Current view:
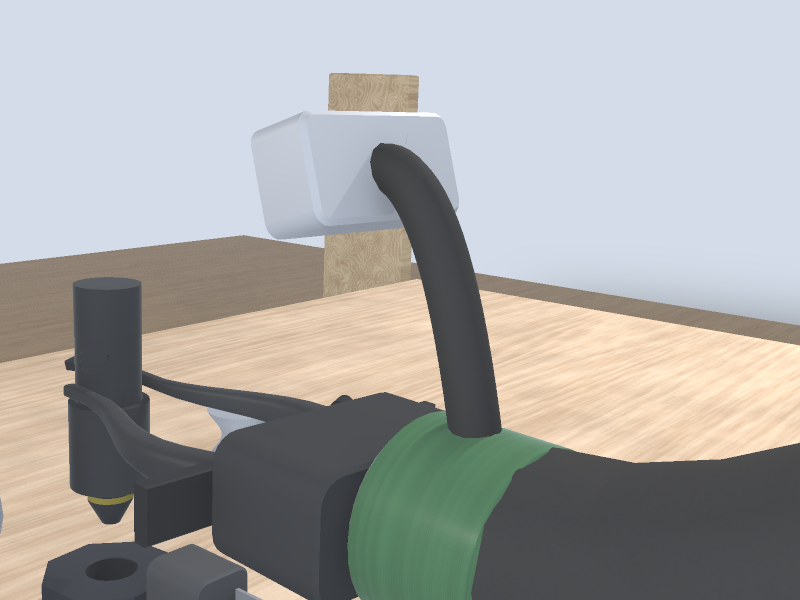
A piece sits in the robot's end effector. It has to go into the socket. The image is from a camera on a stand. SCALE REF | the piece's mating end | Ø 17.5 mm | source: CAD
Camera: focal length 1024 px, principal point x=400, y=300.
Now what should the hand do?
It's lined up and straight, so push it straight in.
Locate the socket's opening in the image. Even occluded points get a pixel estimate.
x=111, y=568
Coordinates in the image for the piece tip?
x=111, y=520
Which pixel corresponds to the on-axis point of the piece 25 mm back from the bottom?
x=110, y=460
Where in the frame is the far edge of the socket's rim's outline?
x=111, y=557
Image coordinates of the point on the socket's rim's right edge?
x=137, y=566
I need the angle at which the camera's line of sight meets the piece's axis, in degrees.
66.5
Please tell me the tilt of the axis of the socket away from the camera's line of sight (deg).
64.1
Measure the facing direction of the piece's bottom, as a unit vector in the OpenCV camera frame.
[-0.04, 0.98, 0.20]
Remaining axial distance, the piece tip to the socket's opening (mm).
20.4 mm
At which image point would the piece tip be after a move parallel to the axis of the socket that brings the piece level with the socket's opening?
x=111, y=568
